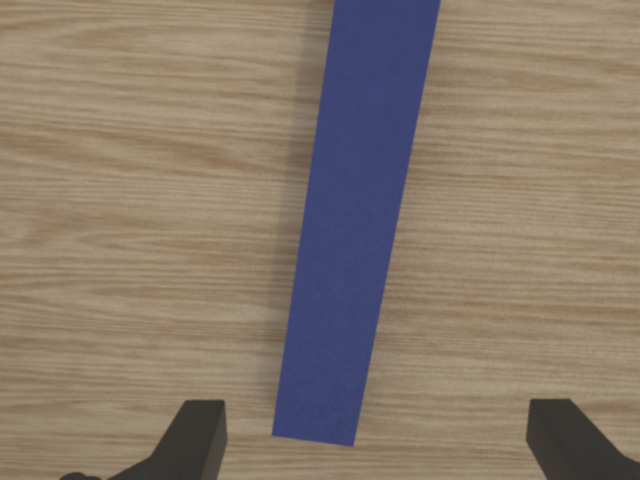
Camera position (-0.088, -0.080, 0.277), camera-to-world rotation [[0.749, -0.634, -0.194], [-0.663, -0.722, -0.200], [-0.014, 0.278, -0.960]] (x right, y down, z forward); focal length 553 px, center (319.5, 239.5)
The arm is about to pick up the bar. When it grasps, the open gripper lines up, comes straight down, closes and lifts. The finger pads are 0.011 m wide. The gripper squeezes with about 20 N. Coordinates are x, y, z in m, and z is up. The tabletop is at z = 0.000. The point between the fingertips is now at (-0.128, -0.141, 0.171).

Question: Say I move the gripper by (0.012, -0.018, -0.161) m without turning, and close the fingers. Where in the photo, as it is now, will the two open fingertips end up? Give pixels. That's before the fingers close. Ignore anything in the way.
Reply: (324, 240) and (456, 239)

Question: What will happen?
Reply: A finger hits the bar on the way in.

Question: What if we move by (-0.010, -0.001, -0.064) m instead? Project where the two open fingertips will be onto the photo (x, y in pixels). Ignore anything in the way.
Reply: (242, 328) and (439, 327)

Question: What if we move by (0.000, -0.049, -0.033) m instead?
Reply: (361, 464) and (586, 464)
